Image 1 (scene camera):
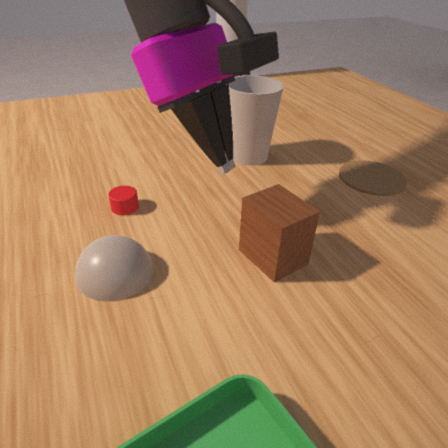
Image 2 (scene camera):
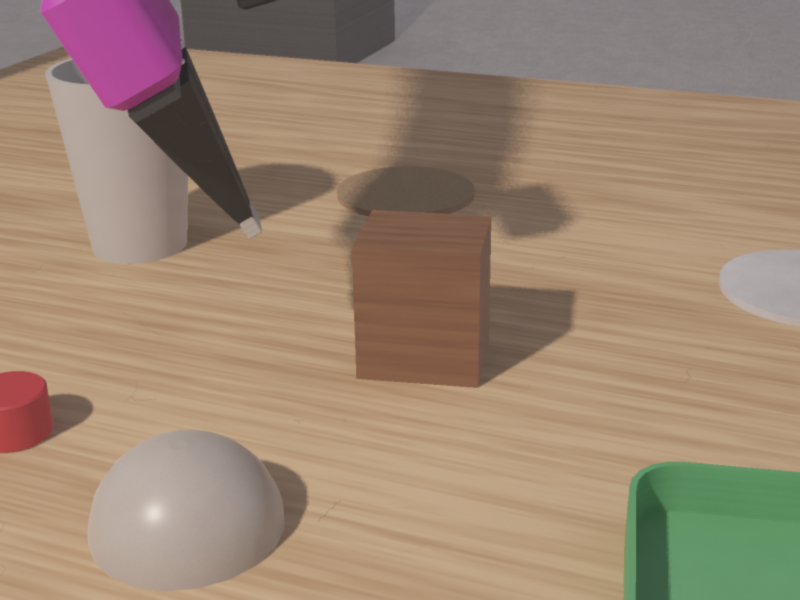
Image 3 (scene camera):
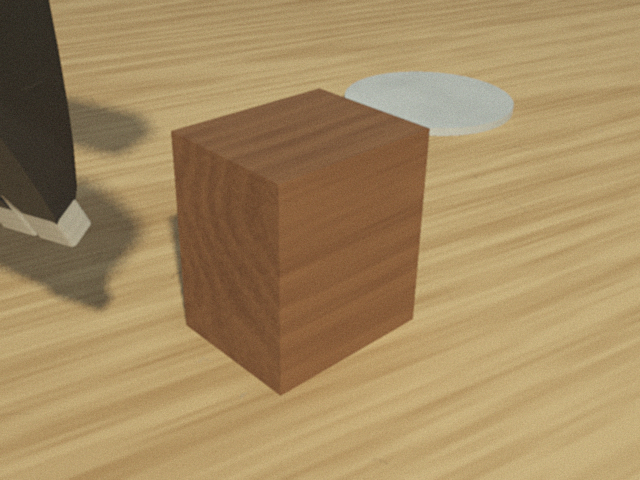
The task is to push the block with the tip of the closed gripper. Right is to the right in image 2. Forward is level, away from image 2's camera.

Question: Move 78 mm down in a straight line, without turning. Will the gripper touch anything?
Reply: Yes.
